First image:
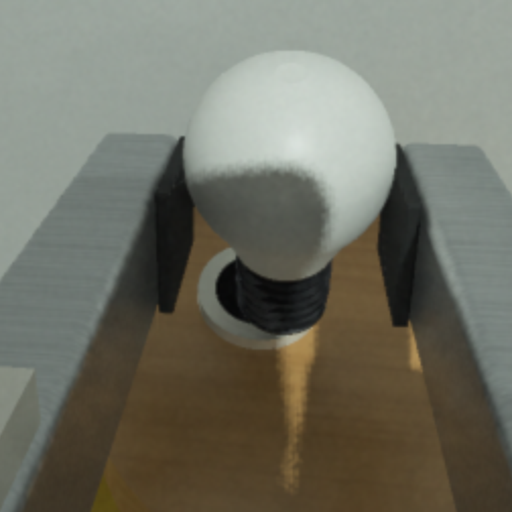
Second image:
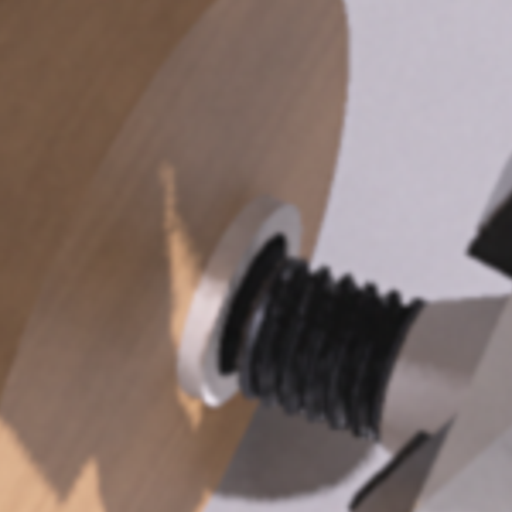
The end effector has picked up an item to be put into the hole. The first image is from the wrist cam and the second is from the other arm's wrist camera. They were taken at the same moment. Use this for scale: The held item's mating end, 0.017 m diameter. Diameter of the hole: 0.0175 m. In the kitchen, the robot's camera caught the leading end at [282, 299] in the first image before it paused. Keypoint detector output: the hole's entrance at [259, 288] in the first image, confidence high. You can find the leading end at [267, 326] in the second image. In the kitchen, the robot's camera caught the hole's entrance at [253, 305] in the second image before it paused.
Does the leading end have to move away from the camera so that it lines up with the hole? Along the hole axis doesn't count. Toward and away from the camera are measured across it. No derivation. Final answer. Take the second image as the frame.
yes
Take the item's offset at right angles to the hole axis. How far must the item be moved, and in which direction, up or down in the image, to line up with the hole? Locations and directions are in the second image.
1.6 mm up
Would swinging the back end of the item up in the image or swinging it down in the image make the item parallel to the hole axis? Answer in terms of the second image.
down
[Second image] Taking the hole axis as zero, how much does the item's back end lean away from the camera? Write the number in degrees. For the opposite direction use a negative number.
-1.1
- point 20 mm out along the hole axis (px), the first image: [266, 217]
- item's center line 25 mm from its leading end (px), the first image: [285, 208]
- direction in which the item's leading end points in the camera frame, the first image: [0.04, 0.70, 0.71]
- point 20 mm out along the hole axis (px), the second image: [415, 372]
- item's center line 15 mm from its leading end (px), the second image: [394, 369]
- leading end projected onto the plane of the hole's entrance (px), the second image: [231, 312]
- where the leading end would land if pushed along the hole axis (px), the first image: [280, 313]
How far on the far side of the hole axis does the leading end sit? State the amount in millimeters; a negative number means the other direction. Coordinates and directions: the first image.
-5.3
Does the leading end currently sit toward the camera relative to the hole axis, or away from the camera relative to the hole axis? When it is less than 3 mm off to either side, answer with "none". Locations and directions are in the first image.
toward
